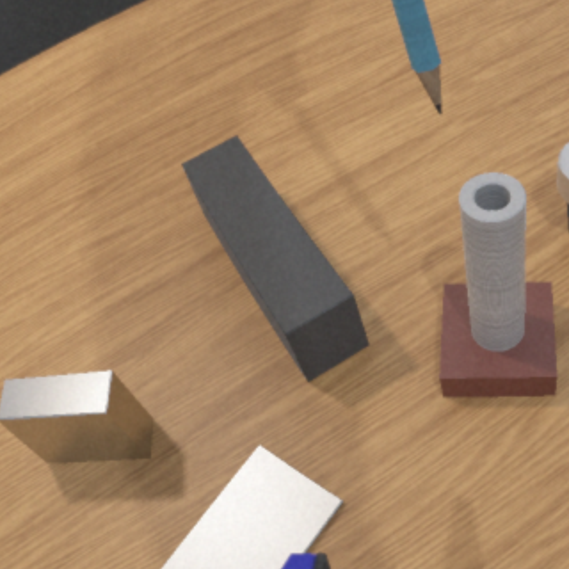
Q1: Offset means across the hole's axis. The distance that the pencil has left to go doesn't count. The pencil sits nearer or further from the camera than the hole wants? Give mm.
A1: Nearer, 8 mm.
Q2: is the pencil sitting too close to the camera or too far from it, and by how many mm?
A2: too close to the camera, 8 mm
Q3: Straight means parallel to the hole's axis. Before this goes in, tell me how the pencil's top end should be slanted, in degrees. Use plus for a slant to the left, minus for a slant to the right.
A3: -10°
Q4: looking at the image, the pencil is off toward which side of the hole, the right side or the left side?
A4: the left side
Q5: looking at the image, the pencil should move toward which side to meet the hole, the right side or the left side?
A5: the right side
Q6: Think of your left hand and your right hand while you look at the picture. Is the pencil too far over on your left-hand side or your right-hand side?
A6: It's too far over on the left-hand side.
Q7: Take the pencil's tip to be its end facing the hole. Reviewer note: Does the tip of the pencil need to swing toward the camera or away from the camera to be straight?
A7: The tip needs to swing 13° away from the camera.
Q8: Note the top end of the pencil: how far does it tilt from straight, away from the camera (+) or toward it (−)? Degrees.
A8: 13°
